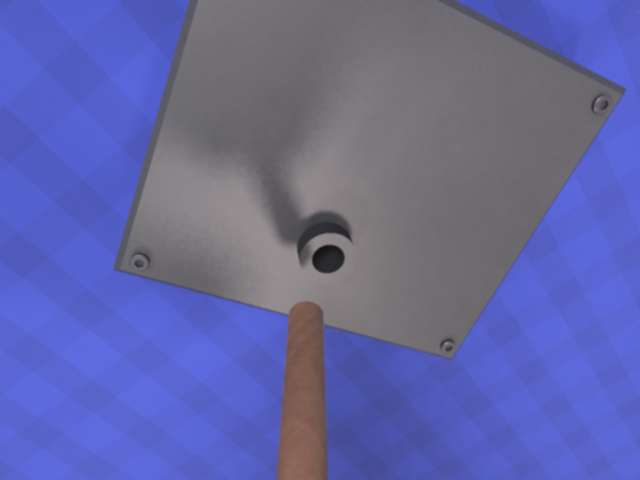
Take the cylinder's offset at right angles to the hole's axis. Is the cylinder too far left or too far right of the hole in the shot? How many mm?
Left, 8.0 mm
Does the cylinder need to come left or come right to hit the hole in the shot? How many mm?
Right, 8.0 mm
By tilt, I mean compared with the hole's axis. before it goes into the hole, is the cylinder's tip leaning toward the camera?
no
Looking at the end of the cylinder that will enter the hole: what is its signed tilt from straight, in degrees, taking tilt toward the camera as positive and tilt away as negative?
-1.6°
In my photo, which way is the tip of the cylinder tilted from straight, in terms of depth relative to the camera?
Away from the camera
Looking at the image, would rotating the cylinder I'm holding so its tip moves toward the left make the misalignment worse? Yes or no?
No
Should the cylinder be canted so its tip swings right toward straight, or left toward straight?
Left
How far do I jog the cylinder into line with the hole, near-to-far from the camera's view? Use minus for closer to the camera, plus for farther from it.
-3.9 mm
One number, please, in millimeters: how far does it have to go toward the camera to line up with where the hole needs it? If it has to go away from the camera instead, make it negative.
+3.9 mm
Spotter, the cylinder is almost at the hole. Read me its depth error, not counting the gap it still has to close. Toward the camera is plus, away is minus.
-3.9 mm
